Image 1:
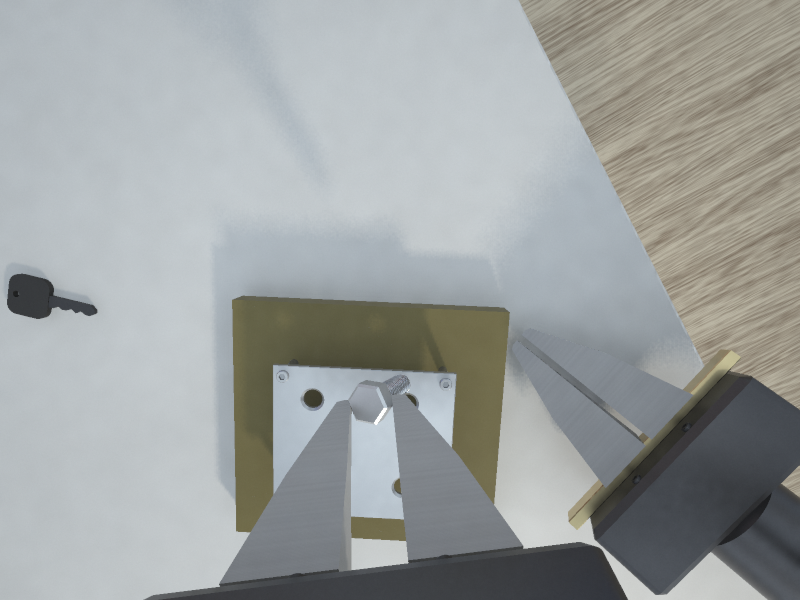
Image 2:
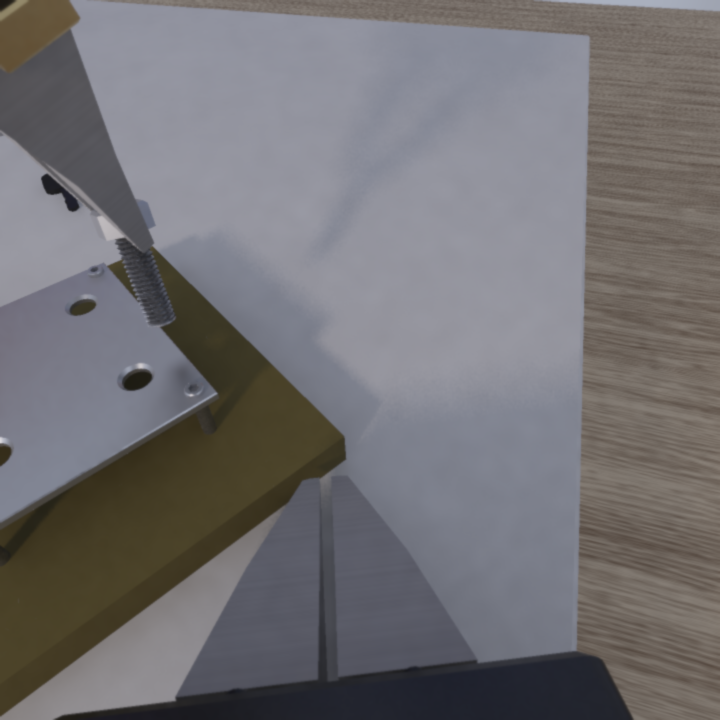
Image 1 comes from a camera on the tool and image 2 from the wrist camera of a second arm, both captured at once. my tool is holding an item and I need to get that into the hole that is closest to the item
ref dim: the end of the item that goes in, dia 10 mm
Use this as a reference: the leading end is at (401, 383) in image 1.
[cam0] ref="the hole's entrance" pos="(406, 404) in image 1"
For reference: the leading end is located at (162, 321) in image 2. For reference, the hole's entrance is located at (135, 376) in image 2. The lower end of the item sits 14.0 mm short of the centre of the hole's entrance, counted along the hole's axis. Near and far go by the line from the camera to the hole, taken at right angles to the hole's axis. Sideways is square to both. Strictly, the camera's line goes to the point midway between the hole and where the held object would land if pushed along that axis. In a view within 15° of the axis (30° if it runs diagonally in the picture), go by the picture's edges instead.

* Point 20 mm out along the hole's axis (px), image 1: (406, 420)
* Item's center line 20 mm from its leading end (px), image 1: (385, 393)
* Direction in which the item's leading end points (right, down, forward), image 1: [0.36, -0.03, 0.93]
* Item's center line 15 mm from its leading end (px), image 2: (146, 281)
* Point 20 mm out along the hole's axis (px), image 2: (115, 336)
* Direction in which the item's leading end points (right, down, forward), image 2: [0.16, 0.86, 0.48]
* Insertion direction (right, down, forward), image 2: [0.02, 0.67, 0.74]
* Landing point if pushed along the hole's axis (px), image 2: (173, 349)
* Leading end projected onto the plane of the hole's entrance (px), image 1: (402, 374)
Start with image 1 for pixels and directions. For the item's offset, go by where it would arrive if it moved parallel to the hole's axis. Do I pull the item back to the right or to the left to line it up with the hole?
right
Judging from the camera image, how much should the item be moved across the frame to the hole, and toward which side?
3.3 mm toward the right
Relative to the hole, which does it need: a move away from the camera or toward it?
away
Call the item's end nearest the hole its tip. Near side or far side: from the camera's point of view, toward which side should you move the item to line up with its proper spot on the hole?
Far side
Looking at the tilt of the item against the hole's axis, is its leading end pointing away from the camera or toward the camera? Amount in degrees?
Away, 6 degrees
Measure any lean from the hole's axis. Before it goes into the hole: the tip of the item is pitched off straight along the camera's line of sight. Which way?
Away from the lens
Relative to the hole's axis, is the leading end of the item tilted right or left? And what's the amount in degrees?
Right, 20 degrees
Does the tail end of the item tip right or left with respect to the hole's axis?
Left
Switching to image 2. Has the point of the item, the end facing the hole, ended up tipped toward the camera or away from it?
Toward the camera
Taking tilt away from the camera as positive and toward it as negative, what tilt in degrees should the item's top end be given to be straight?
-21°
